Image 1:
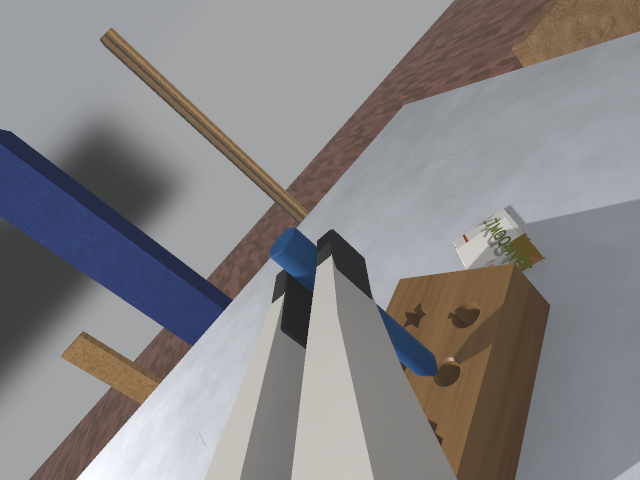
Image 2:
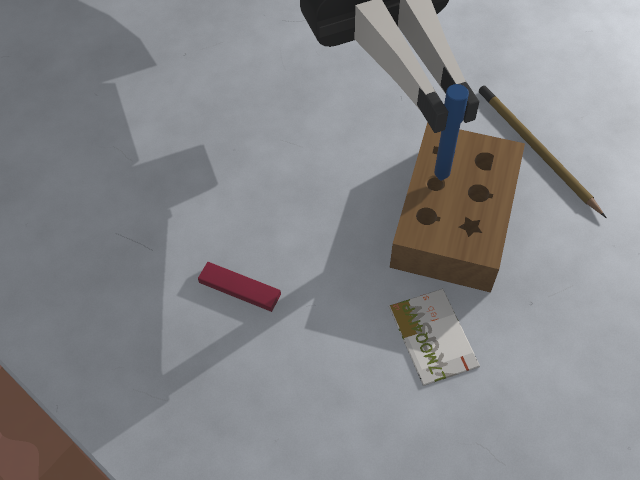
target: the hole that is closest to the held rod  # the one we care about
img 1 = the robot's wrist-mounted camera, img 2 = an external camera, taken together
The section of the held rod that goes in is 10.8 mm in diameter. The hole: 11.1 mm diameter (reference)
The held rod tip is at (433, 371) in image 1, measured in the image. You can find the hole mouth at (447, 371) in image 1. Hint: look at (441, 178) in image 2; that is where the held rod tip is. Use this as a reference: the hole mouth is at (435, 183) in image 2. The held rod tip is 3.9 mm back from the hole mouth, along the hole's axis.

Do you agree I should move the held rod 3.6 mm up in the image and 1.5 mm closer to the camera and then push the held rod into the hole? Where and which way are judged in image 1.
Yes. It's already straight, so go ahead.
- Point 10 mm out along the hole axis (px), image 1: (432, 358)
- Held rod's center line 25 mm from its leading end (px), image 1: (395, 339)
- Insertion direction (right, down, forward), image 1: [0.69, 0.64, 0.34]
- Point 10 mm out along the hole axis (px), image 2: (437, 174)
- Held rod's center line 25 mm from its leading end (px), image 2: (445, 155)
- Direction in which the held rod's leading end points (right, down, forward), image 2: [0.01, 0.53, 0.85]
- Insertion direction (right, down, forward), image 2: [0.01, 0.52, 0.86]
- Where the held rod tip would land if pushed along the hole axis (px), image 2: (440, 181)
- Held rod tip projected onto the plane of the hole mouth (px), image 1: (439, 376)
